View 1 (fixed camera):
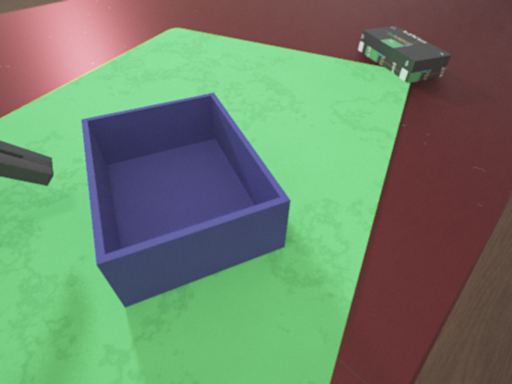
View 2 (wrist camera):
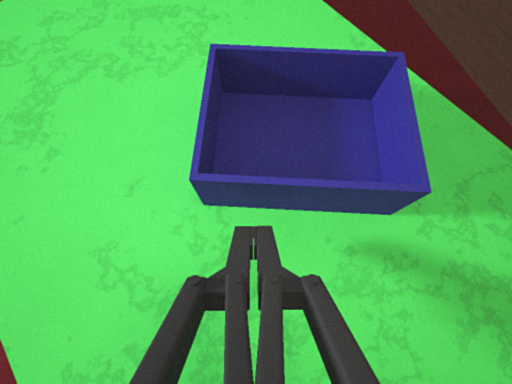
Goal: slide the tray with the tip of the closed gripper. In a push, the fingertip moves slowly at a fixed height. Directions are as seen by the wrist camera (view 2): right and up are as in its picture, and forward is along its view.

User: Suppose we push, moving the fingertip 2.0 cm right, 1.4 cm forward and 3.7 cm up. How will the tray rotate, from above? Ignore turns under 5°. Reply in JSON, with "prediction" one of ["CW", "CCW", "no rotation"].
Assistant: {"prediction": "no rotation"}

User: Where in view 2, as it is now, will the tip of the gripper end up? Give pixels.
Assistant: (289, 164)
